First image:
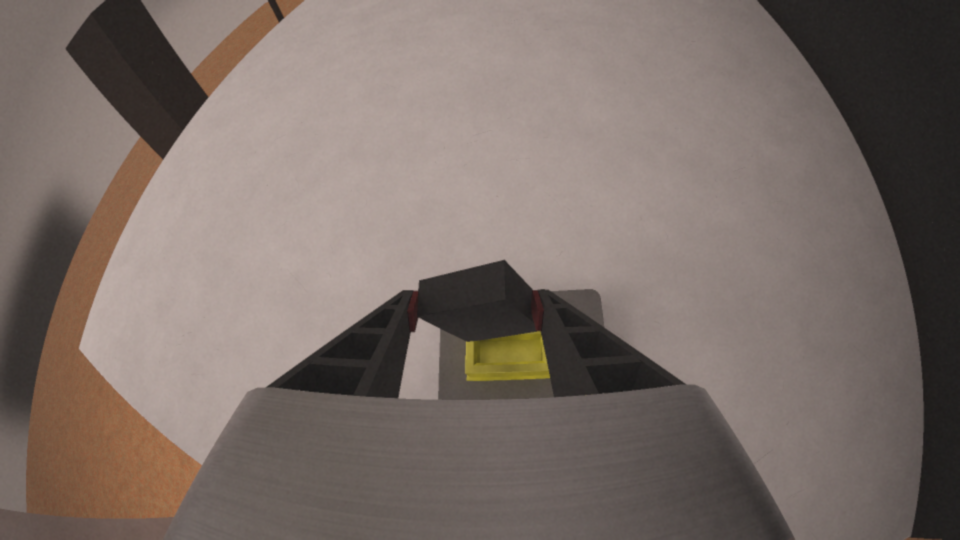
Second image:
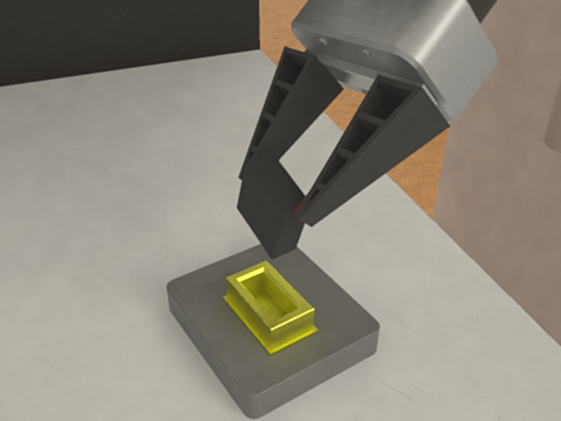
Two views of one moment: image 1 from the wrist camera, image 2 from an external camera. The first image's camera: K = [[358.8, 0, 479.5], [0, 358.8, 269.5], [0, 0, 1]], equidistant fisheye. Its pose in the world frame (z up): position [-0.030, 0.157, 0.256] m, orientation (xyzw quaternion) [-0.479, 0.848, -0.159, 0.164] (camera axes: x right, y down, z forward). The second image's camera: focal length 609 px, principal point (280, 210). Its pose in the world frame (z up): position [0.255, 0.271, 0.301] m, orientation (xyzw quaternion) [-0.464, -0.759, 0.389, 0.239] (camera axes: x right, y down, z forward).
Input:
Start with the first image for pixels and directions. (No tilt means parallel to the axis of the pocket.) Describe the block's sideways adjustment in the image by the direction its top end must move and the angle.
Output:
Right, 20°

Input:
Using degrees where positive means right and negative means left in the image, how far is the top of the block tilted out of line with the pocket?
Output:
-20°

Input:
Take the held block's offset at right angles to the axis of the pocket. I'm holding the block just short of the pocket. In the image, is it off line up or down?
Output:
up

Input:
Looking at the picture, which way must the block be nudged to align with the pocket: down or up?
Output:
Down

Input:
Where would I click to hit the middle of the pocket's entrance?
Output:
(509, 347)

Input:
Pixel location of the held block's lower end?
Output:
(503, 320)

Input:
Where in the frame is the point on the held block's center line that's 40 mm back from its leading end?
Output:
(460, 290)

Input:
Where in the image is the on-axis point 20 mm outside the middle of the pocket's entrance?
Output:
(507, 339)

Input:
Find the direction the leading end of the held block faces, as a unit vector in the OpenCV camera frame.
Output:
[0.46, 0.40, 0.79]

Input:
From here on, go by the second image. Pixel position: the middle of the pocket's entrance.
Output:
(268, 292)

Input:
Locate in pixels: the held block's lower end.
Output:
(265, 228)

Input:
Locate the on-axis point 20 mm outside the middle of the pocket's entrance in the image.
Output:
(268, 267)

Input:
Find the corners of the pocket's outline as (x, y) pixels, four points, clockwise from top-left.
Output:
(239, 279), (263, 269), (298, 306), (274, 318)

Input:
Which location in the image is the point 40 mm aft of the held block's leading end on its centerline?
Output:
(277, 183)

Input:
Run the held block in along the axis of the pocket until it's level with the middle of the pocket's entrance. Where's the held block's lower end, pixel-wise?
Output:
(266, 293)

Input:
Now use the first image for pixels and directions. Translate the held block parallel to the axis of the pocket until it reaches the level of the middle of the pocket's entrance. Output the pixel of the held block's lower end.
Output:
(508, 345)
